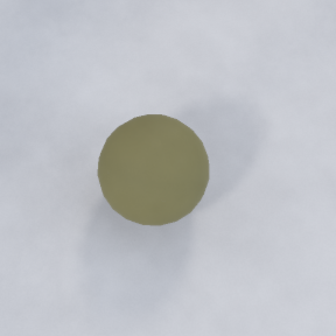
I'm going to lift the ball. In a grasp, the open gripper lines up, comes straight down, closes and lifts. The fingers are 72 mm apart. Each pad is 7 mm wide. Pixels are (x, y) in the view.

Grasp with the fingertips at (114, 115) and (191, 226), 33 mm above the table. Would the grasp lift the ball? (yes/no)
yes
